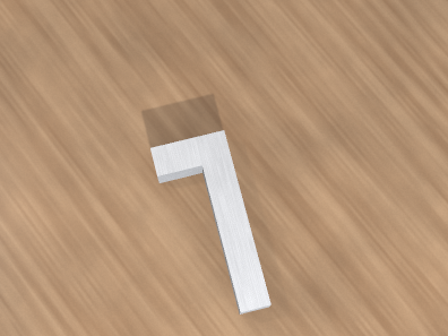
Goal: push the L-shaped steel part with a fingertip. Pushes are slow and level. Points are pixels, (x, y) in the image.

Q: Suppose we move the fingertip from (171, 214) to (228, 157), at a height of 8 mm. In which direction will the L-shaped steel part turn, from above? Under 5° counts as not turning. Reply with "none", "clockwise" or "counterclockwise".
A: clockwise
